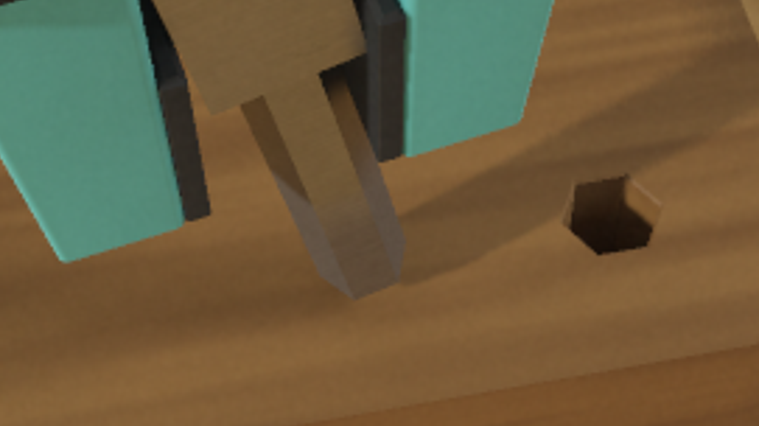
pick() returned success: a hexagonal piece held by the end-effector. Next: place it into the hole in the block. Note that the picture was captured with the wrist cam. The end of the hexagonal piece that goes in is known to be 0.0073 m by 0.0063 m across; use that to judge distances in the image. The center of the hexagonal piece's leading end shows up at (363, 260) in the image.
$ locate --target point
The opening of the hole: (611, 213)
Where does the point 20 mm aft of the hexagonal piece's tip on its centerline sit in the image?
(311, 134)

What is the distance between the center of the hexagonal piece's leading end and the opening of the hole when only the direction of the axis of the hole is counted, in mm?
2

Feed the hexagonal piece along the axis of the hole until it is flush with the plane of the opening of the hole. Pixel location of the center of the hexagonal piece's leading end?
(364, 276)

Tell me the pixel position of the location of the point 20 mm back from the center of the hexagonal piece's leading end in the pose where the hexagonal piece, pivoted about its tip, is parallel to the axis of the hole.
(356, 103)

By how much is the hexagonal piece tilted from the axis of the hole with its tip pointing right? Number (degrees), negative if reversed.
+8.1

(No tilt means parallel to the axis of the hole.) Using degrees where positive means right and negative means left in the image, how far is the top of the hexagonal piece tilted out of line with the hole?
-8.1°

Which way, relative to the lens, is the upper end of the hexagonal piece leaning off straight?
Toward the lens

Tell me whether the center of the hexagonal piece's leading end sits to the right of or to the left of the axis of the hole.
left

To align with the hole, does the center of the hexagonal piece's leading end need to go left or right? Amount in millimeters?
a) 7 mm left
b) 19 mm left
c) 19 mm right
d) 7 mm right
c

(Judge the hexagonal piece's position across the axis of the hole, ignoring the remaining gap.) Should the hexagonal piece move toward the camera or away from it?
away

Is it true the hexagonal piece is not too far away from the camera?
Yes

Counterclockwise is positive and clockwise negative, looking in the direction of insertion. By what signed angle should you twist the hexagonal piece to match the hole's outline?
-8.5°
